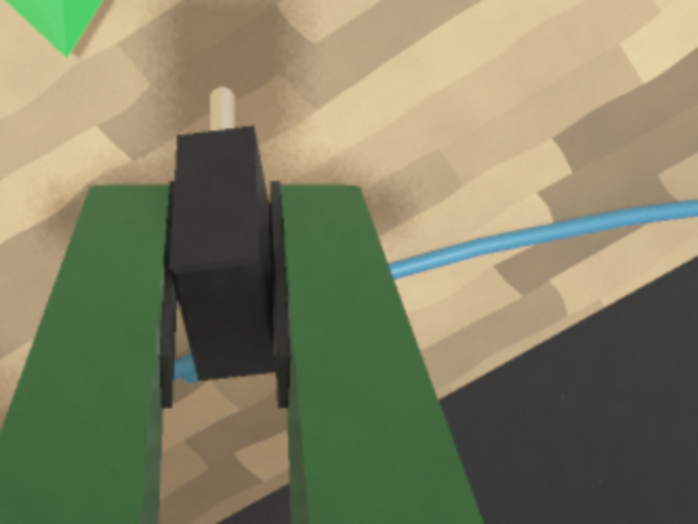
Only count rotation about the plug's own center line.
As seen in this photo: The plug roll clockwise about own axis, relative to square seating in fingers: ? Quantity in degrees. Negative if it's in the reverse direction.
-9

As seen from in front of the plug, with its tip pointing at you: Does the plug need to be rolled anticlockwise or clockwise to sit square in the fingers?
Anticlockwise

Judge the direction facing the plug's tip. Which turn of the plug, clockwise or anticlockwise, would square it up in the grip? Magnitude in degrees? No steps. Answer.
9° anticlockwise
